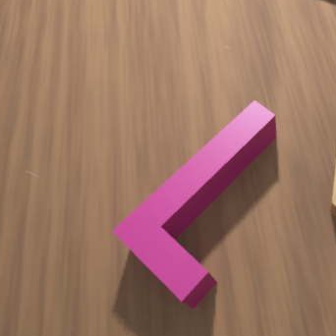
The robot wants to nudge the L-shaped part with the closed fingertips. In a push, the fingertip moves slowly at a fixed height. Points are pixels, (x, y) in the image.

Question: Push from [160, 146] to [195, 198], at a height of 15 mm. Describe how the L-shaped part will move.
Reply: It slides along with almost no turn.
